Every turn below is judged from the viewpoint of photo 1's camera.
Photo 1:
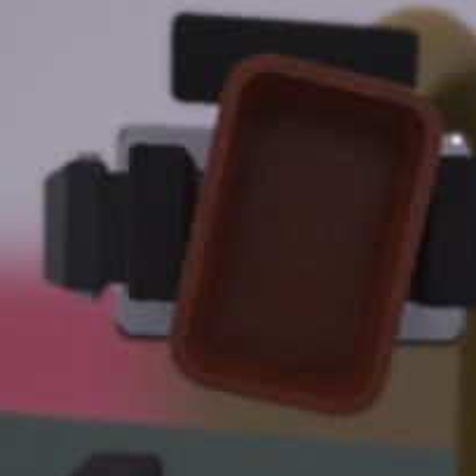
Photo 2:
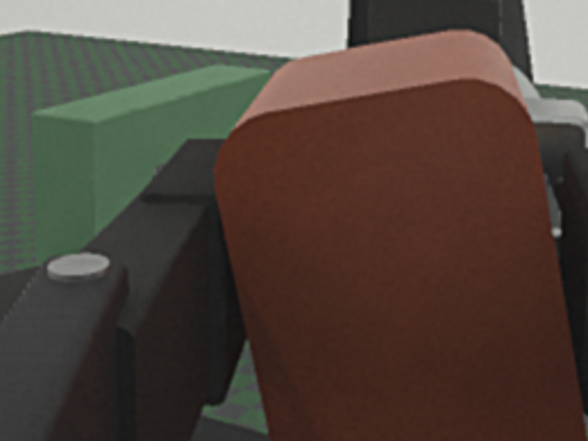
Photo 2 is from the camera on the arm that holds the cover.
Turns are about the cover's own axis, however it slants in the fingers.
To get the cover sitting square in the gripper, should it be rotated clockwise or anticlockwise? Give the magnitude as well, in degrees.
Anticlockwise, 12°
